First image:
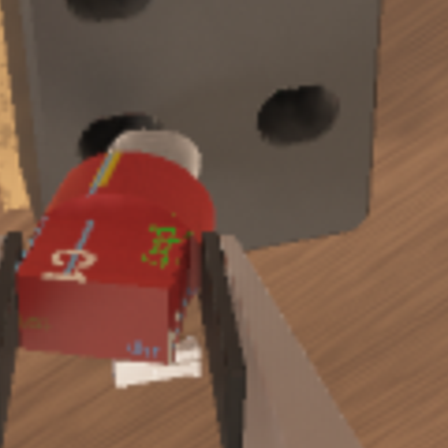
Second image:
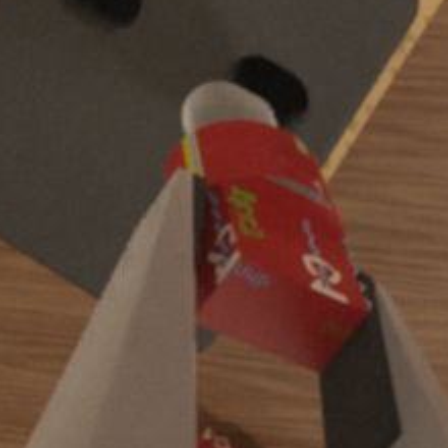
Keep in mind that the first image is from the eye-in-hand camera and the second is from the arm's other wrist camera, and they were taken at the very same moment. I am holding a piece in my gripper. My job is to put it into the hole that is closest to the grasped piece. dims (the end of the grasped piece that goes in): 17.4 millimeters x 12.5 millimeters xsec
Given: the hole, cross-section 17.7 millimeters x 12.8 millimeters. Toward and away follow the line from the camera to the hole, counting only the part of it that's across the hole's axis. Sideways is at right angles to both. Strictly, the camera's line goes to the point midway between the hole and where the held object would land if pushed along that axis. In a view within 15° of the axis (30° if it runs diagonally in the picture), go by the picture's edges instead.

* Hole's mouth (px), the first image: x=121, y=144
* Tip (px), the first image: x=155, y=159
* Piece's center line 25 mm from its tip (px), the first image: x=132, y=219
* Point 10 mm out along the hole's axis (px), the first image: x=133, y=167
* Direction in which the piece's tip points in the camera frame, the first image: [0.19, -0.35, 0.92]
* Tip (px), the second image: x=227, y=116
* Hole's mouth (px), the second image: x=264, y=95
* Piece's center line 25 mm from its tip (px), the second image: x=247, y=190
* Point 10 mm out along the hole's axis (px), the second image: x=256, y=105
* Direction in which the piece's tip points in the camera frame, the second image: [-0.16, -0.46, 0.87]
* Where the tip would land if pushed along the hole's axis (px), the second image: x=241, y=100
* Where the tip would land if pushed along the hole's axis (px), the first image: x=136, y=127

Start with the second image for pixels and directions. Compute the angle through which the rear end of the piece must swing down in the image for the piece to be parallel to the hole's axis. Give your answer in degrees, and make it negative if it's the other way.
-16.8

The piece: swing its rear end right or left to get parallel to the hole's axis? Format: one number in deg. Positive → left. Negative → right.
17.3

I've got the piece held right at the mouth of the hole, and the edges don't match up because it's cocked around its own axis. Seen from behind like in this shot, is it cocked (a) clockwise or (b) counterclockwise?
a

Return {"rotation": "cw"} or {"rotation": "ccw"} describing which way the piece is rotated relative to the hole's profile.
{"rotation": "cw"}

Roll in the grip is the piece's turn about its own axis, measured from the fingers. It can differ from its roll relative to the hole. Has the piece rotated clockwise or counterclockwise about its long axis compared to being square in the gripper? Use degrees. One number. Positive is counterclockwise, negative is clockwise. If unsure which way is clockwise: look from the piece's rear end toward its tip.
0.6

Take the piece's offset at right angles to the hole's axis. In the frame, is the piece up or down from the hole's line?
It's down from the line in the frame.

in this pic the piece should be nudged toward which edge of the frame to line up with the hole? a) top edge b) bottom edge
a

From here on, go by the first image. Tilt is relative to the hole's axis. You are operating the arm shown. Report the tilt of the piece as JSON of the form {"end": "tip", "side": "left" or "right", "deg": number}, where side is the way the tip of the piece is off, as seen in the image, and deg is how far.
{"end": "tip", "side": "right", "deg": 19.5}

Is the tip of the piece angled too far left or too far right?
Too far right

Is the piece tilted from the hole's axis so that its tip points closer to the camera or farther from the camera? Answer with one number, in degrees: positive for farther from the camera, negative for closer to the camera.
15.1
